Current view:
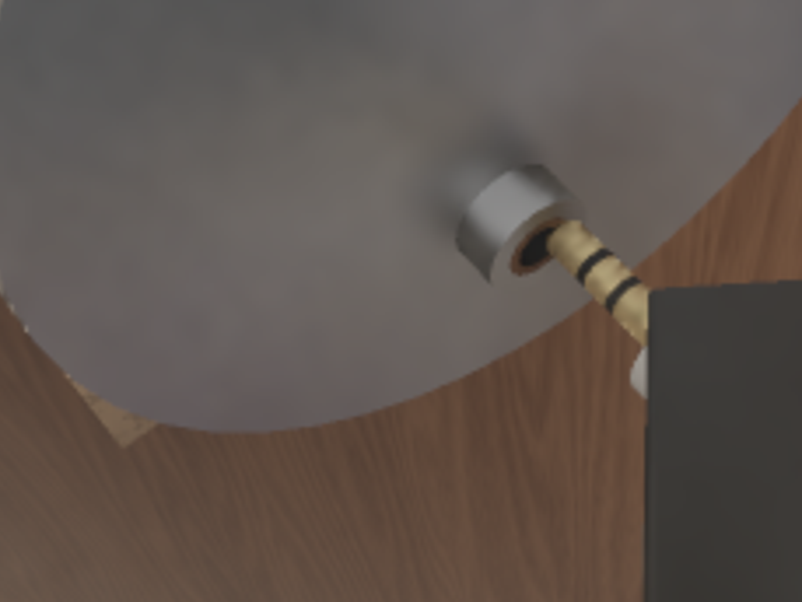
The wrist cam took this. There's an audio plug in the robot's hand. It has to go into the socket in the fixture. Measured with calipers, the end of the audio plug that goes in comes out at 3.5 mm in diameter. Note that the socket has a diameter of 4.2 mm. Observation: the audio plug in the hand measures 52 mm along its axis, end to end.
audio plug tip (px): [559, 232]
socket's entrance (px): [539, 246]
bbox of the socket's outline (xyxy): [518, 226, 560, 266]
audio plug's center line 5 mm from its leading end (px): [599, 271]
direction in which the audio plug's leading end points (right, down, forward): [-0.68, -0.60, 0.43]
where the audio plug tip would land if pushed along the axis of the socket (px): [558, 231]
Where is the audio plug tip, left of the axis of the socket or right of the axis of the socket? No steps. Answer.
right
